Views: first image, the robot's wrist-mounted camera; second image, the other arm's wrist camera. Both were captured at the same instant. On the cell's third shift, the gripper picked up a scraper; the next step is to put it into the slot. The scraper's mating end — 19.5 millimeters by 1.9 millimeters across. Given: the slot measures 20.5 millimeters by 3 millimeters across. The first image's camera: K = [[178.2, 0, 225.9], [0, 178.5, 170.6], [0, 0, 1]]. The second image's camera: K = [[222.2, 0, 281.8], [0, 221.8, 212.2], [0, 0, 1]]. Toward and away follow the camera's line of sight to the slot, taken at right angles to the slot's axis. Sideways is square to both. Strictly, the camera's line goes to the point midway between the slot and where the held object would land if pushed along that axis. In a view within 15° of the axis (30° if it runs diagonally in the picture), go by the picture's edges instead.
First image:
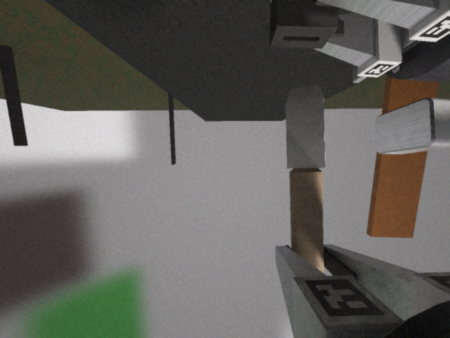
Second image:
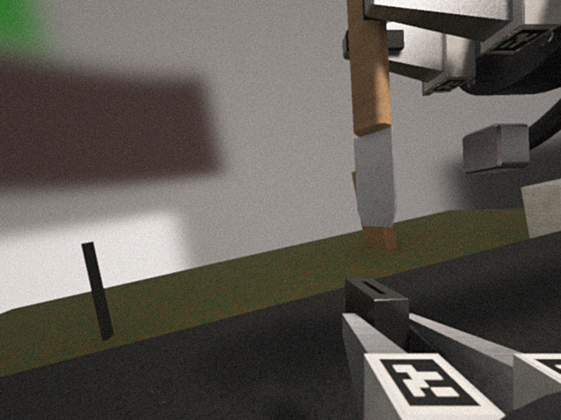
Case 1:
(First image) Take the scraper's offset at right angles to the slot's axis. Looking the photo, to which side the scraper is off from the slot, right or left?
Right
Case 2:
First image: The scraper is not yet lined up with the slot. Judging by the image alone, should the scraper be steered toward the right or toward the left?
Toward the left
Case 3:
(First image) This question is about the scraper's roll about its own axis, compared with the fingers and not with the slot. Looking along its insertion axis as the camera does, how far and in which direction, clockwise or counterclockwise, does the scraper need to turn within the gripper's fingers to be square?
It needs to turn 31.5° clockwise in the fingers.
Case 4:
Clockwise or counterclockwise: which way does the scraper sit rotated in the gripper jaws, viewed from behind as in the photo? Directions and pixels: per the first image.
Counterclockwise
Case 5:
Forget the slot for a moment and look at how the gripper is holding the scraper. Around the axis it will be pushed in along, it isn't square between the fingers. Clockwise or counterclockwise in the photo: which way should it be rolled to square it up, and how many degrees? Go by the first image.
clockwise, 31.5 degrees
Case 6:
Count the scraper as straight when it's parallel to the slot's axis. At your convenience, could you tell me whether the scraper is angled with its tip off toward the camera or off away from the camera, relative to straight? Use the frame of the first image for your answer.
Toward
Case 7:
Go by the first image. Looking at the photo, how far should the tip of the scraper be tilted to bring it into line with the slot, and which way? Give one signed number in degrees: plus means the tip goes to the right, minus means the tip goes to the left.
1.7°
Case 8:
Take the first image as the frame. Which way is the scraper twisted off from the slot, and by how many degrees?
Counterclockwise, 31.5°
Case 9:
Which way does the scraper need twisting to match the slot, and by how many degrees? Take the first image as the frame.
Clockwise, 31.5°
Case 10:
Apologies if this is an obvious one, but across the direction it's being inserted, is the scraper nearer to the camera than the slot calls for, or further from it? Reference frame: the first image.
nearer
